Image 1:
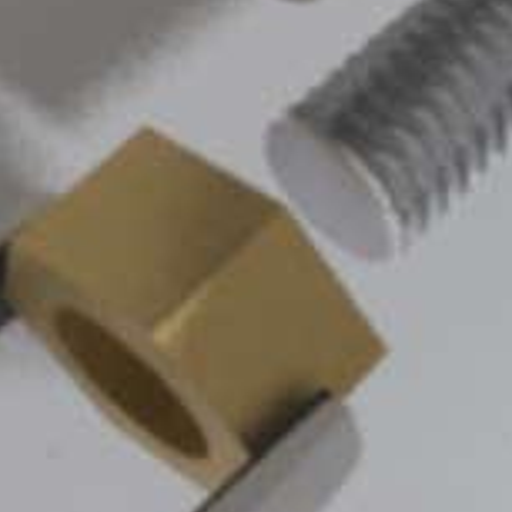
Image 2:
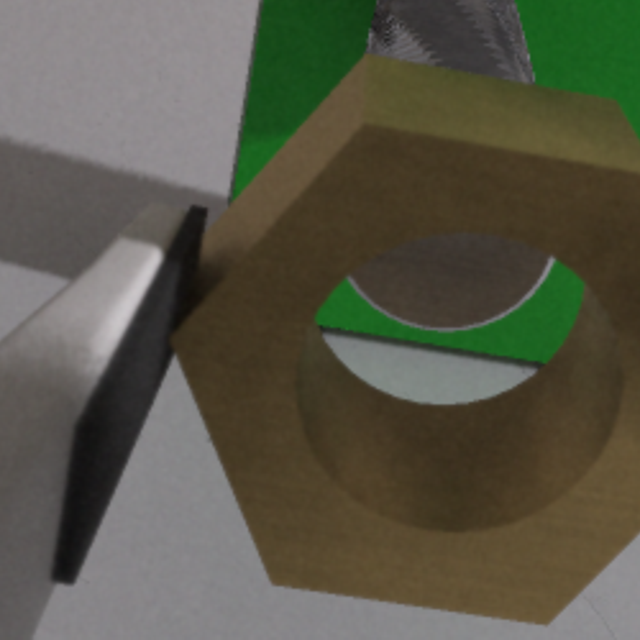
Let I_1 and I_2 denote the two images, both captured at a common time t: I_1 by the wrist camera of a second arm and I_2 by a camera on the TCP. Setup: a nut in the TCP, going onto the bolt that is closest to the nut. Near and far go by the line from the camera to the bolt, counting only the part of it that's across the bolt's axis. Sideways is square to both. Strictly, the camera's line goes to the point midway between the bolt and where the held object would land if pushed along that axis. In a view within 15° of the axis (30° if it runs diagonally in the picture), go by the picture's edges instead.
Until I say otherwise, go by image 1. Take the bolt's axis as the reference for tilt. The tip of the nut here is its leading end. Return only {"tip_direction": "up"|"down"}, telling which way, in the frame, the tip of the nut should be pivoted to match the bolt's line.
{"tip_direction": "down"}

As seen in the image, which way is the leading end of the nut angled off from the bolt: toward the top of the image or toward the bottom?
top

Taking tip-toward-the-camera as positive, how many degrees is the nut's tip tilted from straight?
-1.5 degrees

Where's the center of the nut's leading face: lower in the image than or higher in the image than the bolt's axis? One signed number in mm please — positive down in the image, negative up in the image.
0.0
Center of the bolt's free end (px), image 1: (326, 196)
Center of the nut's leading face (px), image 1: (250, 265)
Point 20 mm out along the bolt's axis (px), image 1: (210, 301)
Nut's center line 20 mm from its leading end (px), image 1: (131, 381)
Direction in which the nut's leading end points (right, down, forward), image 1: [0.59, -0.63, 0.51]
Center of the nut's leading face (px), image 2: (447, 278)
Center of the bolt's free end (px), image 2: (446, 226)
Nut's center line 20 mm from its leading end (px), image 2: (460, 384)
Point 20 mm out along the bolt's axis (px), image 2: (446, 310)
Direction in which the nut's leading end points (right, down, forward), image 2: [-0.05, -0.24, 0.97]
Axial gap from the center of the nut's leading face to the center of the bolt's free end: 13.4 mm
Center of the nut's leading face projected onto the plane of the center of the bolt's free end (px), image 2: (447, 225)
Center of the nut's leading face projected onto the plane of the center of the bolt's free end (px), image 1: (327, 196)
